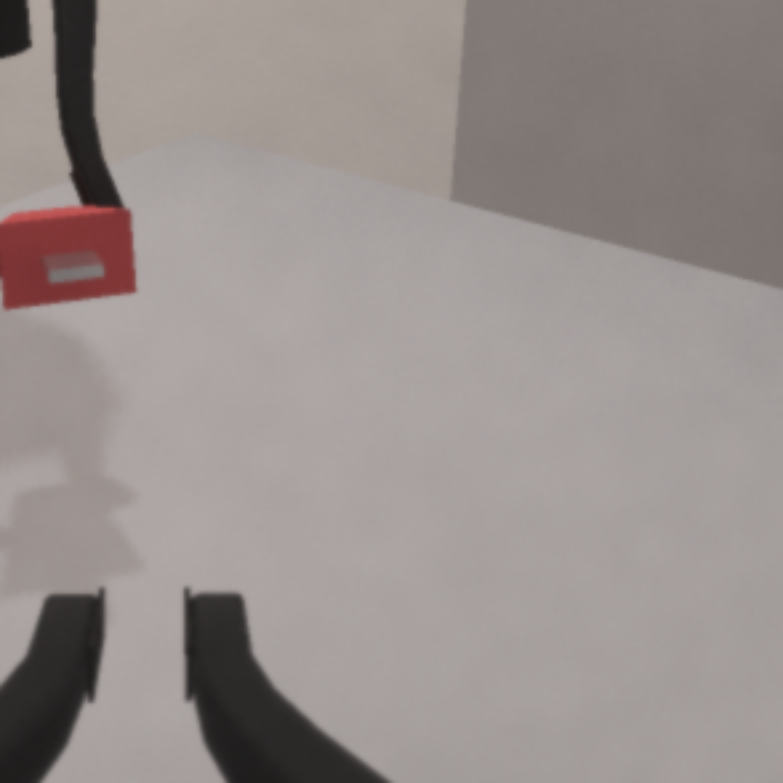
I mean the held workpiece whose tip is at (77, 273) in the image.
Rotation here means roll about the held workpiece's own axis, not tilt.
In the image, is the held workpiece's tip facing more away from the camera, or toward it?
Toward
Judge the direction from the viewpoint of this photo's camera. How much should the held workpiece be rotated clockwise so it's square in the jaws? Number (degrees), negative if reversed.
-9
